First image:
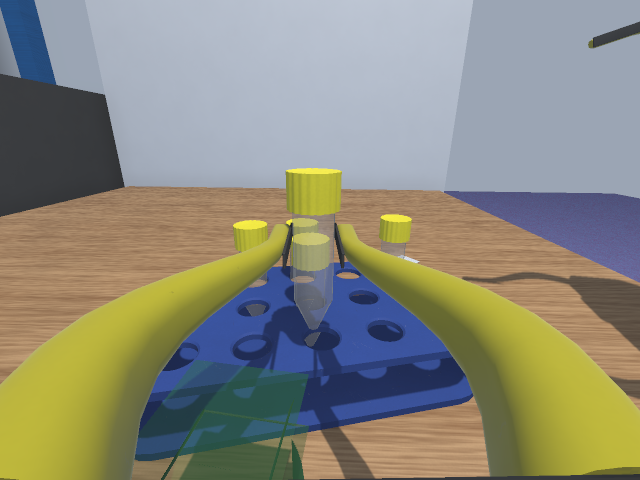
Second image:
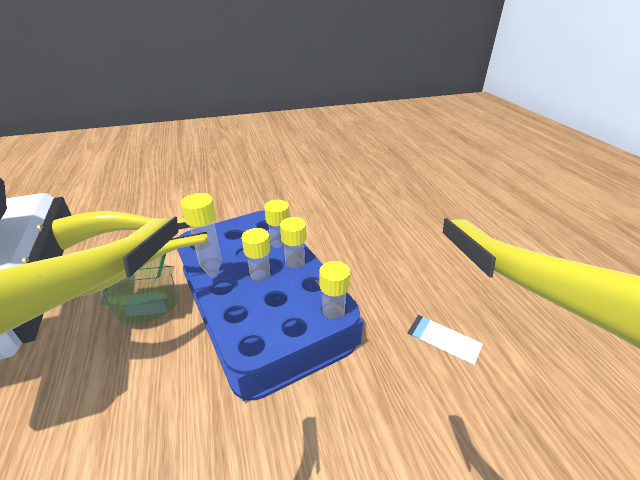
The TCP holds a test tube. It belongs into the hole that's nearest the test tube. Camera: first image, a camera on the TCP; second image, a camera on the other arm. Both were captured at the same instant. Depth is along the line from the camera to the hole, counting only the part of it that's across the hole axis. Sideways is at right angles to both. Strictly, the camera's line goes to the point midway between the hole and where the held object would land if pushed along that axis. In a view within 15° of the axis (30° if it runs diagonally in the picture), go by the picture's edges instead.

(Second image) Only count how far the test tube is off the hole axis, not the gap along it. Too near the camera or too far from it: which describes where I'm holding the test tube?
Too far from it.
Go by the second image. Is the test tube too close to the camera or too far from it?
Too far
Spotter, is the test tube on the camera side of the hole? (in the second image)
No
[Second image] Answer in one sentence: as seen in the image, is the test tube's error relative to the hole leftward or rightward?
Its error is leftward.
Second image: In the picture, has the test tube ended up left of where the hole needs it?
Yes
